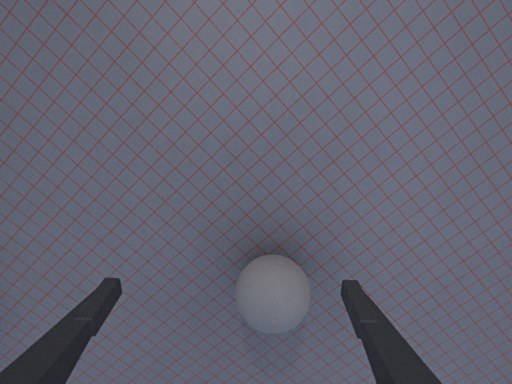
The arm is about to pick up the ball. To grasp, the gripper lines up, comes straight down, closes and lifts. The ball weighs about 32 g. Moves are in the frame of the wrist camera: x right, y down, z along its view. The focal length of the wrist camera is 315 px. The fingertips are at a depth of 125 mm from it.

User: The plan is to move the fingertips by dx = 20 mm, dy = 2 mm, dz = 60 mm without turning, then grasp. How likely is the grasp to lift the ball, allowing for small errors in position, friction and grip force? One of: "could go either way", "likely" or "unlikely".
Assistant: unlikely
